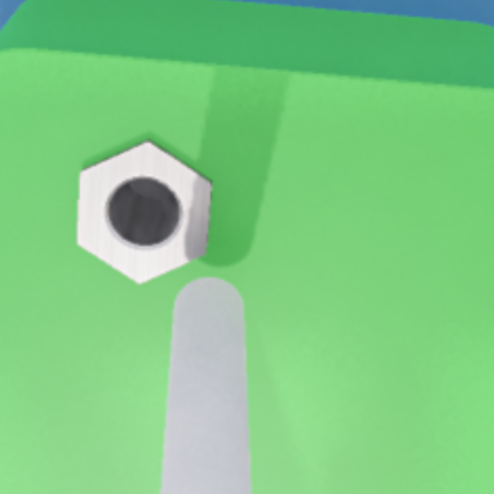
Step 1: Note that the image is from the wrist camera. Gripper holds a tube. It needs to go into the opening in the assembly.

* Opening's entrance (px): (143, 213)
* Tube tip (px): (209, 310)
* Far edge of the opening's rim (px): (137, 246)
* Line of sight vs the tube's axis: 22 deg
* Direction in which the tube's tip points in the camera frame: [-0.04, -0.32, 0.95]
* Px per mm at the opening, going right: 7.6
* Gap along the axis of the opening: 8 mm
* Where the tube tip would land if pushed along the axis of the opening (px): (212, 286)

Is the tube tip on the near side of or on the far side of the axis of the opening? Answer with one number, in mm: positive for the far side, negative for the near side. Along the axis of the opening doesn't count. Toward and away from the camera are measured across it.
+8

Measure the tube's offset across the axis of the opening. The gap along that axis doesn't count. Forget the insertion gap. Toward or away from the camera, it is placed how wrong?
Too far away from the camera

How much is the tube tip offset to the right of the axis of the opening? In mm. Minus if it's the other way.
+11

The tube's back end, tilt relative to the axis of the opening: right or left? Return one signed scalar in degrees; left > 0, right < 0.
-3

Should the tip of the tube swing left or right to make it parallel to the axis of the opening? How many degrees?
3 deg right

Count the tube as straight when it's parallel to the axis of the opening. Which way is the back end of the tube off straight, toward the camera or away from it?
Toward the camera, by 2°.
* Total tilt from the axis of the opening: 3 deg
